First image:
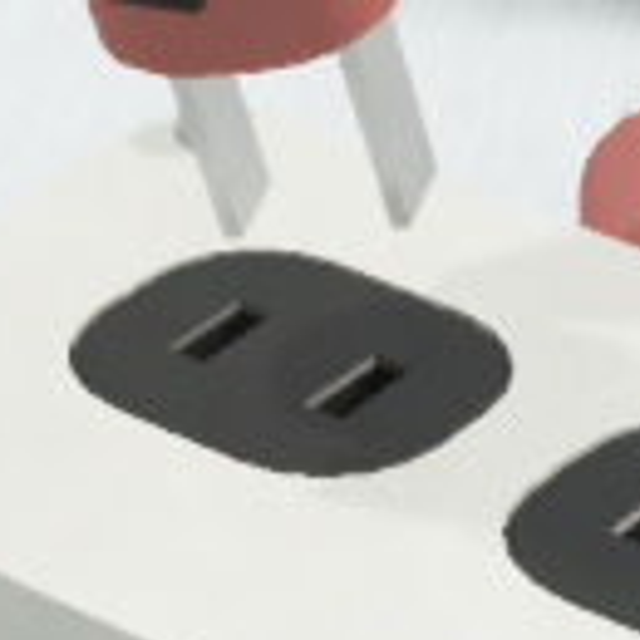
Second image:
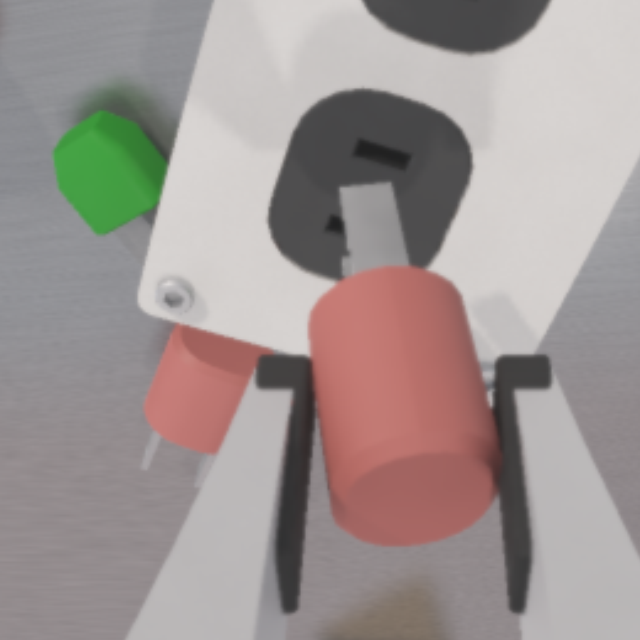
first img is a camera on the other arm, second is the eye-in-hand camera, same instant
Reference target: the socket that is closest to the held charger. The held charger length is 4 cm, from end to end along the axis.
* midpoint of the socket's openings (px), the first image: (288, 358)
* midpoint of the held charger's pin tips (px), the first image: (332, 208)
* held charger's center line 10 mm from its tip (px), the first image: (292, 85)
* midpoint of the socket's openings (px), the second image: (368, 194)
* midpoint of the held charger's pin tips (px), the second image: (365, 223)
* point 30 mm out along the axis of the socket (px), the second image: (360, 329)
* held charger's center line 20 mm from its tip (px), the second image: (389, 348)
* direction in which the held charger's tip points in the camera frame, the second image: [-0.16, -0.74, 0.65]
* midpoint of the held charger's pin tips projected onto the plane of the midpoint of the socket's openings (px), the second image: (368, 174)
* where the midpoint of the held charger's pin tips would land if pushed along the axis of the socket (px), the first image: (330, 365)

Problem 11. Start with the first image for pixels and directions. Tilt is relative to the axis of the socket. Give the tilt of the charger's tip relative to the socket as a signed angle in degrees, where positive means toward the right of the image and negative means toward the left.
+16°

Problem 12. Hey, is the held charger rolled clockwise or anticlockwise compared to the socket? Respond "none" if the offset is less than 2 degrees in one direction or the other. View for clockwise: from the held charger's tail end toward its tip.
anticlockwise

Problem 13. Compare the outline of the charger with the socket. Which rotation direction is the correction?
Clockwise

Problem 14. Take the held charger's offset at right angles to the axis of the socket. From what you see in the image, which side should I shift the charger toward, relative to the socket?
The left

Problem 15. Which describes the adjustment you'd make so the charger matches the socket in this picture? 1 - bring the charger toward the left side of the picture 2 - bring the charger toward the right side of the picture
1

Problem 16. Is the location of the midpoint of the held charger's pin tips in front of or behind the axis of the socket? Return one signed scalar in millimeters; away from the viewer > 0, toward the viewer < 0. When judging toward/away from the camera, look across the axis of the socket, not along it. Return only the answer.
-1

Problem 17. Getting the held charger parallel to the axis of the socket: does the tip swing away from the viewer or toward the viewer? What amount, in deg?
4 degrees toward

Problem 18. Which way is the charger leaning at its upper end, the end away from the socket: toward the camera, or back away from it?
Toward the camera

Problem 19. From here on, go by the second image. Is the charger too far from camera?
No

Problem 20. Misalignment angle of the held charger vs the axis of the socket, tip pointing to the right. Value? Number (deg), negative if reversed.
-10

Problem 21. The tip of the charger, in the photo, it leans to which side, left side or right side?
left
